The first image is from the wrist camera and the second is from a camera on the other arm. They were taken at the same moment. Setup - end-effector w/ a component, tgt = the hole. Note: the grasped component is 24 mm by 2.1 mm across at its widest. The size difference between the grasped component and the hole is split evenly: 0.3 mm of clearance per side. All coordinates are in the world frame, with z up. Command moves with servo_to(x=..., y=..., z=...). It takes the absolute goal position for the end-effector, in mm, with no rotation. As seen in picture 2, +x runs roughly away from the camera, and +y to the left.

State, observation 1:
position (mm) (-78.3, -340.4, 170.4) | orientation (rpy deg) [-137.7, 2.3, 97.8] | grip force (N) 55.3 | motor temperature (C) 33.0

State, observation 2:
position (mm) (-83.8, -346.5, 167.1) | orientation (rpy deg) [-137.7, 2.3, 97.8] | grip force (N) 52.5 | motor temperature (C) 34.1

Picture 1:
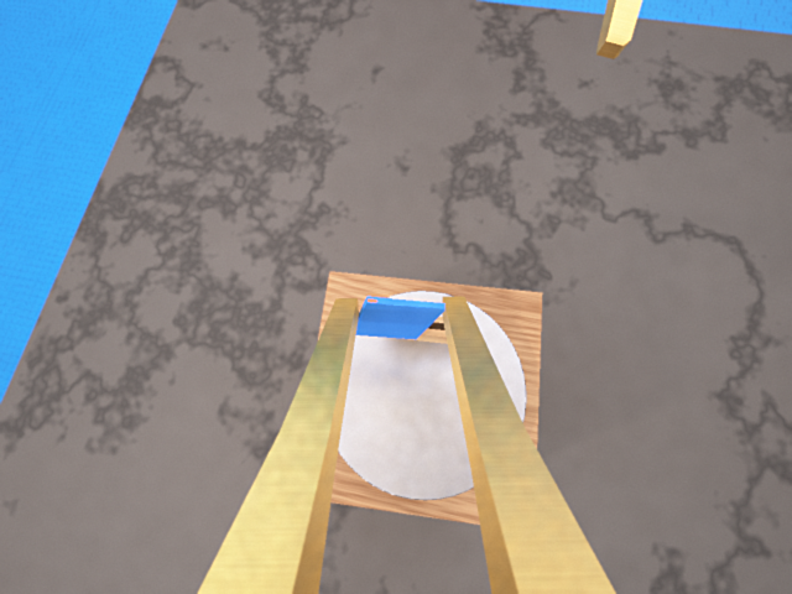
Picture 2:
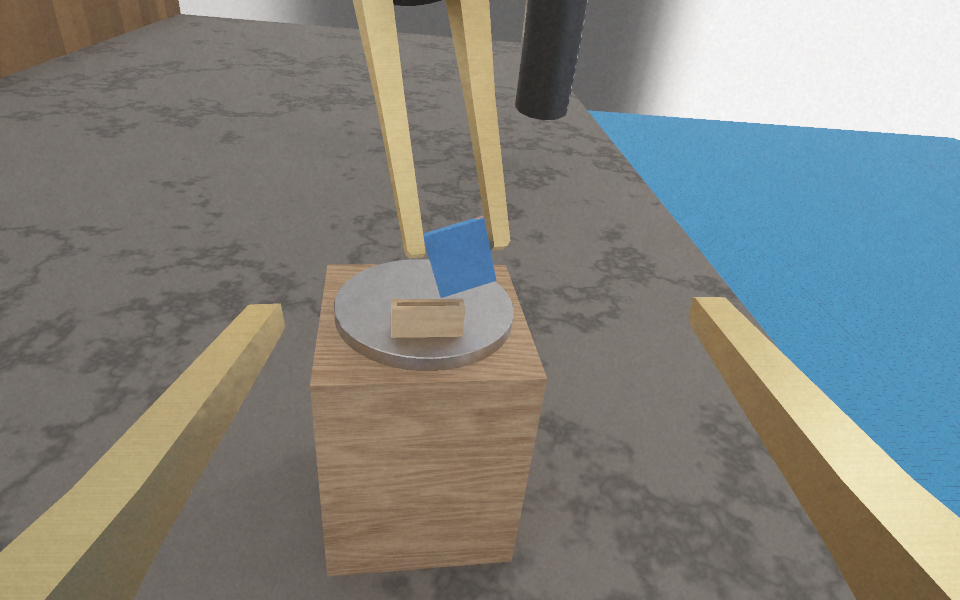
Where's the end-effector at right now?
(-83.8, -346.5, 167.1)
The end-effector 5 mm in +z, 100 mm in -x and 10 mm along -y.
servo_to(x=-183.8, y=-356.5, z=172.1)
